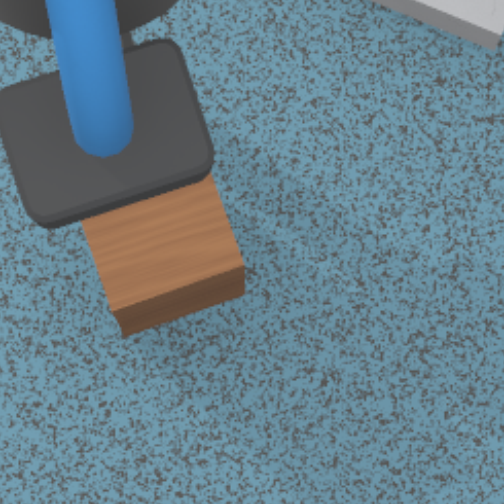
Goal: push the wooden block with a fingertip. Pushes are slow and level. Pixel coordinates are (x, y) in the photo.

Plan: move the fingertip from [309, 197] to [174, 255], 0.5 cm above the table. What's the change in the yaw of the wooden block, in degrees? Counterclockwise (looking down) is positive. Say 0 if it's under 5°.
0

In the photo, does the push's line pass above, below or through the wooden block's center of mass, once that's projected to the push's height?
Through it

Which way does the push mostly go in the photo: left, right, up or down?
left
